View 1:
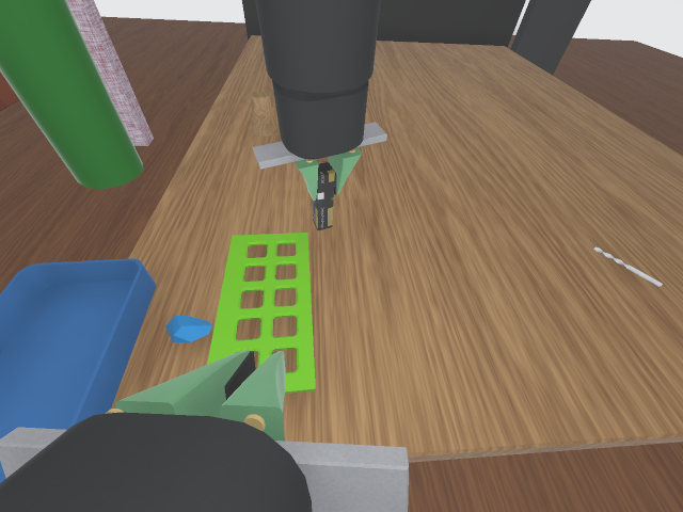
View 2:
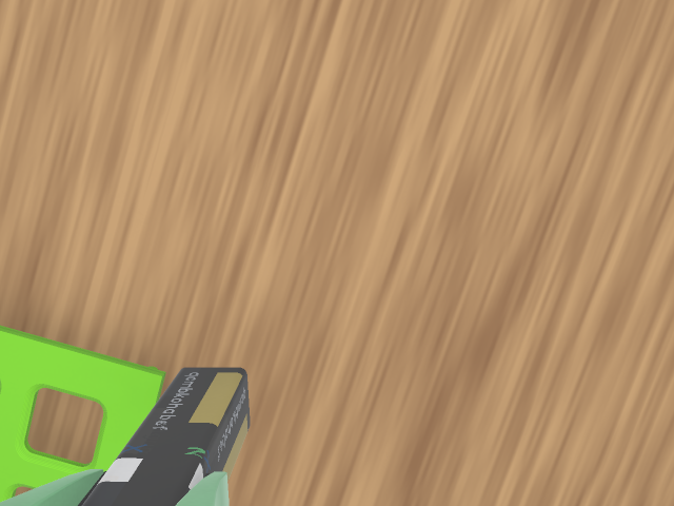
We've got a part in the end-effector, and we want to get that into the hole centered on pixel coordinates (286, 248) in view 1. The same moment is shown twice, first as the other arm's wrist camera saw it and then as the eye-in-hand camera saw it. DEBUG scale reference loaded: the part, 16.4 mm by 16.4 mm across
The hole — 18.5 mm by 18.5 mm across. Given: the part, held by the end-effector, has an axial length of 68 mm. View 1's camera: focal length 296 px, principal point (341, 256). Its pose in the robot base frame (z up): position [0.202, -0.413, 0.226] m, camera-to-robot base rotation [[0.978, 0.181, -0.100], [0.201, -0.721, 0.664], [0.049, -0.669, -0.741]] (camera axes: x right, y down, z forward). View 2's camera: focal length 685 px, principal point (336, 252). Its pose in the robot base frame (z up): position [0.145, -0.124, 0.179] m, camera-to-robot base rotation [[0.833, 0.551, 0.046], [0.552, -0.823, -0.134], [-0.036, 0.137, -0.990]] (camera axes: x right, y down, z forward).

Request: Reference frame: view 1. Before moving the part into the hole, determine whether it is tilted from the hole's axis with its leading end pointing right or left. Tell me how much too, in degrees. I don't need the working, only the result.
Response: 0 deg
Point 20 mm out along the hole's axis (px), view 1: (284, 233)
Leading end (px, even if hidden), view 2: (215, 398)
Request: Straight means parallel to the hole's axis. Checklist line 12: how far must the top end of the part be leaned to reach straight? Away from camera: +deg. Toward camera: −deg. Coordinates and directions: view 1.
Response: 5°
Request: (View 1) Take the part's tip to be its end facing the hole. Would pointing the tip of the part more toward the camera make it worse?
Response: No
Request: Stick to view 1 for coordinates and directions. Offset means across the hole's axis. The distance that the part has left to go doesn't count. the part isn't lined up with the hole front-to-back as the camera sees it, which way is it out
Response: back, away from the camera
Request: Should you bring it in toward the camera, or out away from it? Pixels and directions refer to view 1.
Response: In toward the camera
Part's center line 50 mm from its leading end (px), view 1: (322, 185)
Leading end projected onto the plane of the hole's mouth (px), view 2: (223, 385)
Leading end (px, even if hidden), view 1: (322, 223)
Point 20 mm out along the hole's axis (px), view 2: (22, 464)
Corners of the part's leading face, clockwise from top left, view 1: (312, 220), (326, 216), (332, 227), (318, 231)
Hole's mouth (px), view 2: (60, 430)
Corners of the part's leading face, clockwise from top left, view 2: (181, 368), (245, 368), (248, 427), (186, 427)
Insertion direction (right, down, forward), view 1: [-0.05, 0.67, 0.74]
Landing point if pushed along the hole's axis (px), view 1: (322, 230)
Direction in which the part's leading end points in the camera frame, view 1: [-0.06, 0.60, 0.80]
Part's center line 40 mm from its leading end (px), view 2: (163, 493)
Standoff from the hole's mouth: 9 mm
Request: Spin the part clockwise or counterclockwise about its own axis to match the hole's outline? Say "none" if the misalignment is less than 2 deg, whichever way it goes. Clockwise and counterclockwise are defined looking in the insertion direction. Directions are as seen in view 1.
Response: Clockwise
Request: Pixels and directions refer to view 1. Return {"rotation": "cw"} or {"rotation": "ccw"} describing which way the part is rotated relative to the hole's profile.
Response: {"rotation": "ccw"}
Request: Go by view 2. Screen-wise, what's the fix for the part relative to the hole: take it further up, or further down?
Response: Take it further down on the screen.
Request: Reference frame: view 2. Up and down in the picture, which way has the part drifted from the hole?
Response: Up
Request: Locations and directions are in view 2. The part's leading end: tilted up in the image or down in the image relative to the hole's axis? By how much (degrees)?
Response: Up, 5 deg
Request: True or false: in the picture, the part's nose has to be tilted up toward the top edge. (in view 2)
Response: False
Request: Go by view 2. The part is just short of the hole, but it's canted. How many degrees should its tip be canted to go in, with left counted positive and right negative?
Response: +2°
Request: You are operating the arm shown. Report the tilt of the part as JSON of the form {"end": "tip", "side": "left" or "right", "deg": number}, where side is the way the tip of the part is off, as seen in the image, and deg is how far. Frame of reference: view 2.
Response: {"end": "tip", "side": "right", "deg": 2}
